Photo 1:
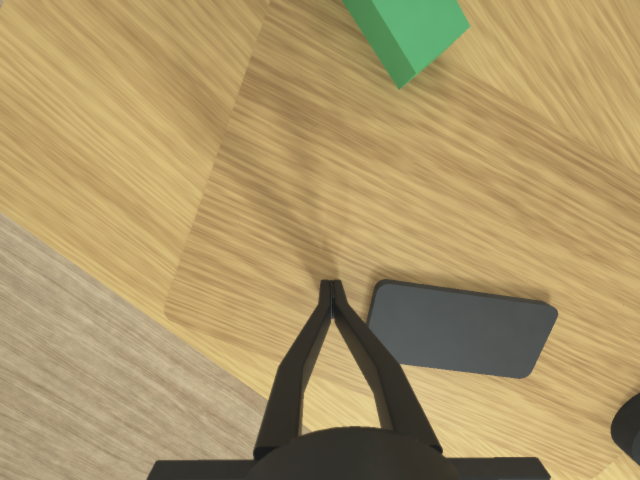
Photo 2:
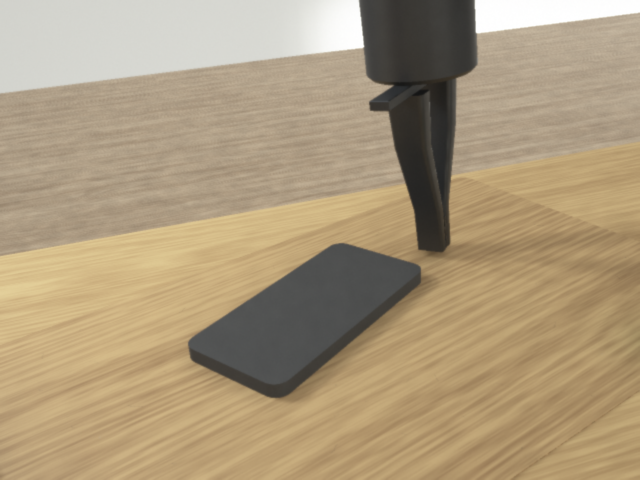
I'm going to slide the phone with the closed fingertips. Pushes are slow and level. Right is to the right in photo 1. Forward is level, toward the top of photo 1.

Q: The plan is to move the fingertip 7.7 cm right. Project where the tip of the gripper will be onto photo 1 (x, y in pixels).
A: [428, 289]

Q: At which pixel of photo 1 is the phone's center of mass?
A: [455, 330]

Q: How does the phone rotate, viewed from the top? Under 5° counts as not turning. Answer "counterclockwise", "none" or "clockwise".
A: clockwise
